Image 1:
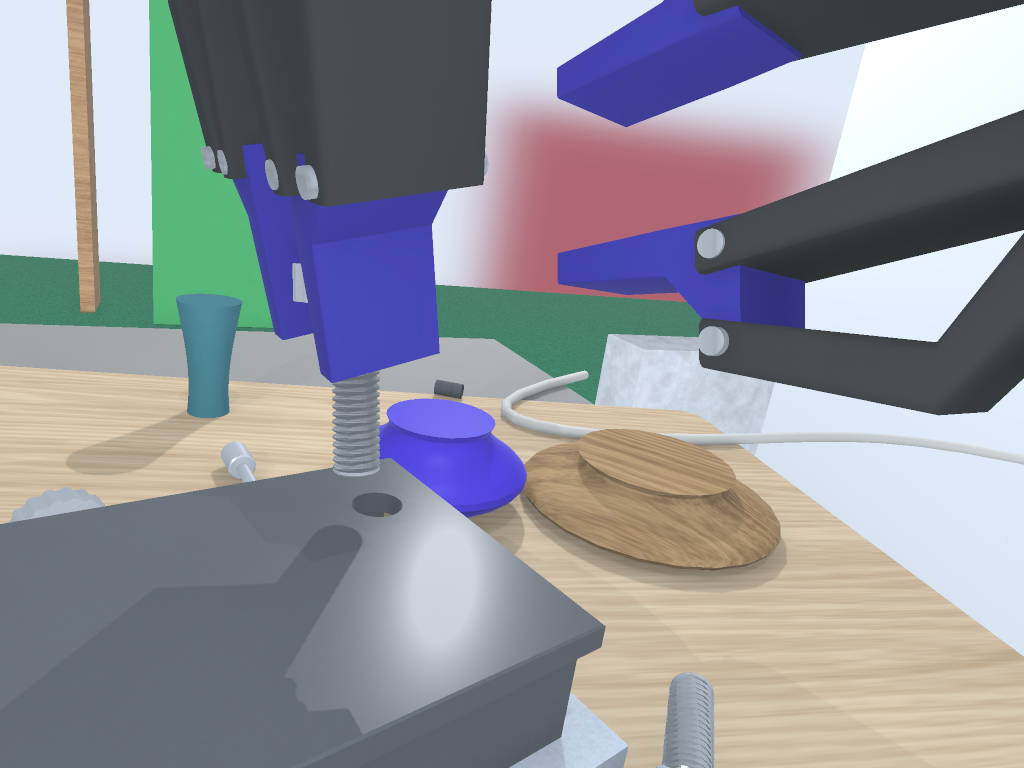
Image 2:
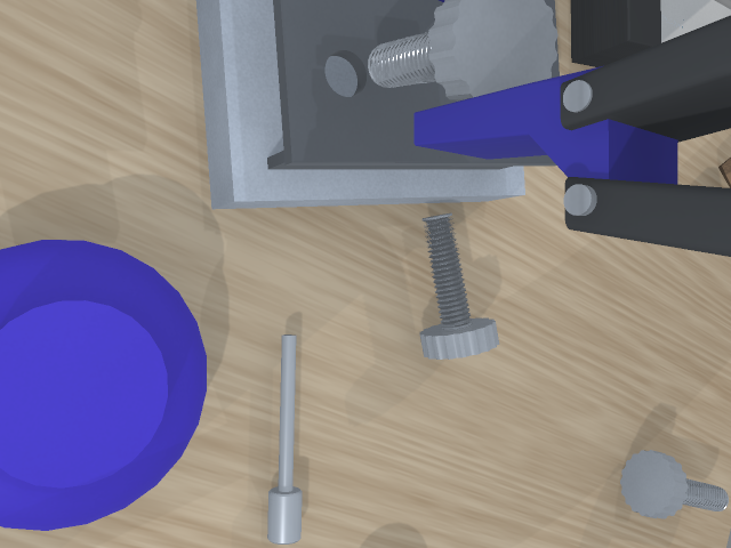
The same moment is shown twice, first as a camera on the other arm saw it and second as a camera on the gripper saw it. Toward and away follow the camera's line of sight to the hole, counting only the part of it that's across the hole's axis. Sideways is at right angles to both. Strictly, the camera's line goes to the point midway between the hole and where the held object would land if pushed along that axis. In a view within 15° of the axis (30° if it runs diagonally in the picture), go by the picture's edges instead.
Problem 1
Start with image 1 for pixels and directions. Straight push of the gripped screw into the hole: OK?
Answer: Not yet. Tilt the gripped screw's rear end 5° to the right and 9° toward the viewer, pivoting on its tip. Shift the gripped screw 0.0049 m to the right and 0.0025 m away from the viewer. Then guide it straight in.
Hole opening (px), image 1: (377, 504)
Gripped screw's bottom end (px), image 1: (356, 470)
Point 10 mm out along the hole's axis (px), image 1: (381, 462)
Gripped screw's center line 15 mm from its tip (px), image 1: (356, 400)
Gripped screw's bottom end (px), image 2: (385, 66)
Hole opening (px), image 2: (346, 73)
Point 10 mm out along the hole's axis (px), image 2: (366, 61)
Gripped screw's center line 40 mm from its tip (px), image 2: (498, 44)
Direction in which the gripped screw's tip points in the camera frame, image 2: [-0.48, -0.16, 0.86]
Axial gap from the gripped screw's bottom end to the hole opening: 0.0090 m
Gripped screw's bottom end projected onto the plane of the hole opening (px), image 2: (366, 76)
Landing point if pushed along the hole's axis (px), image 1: (353, 508)
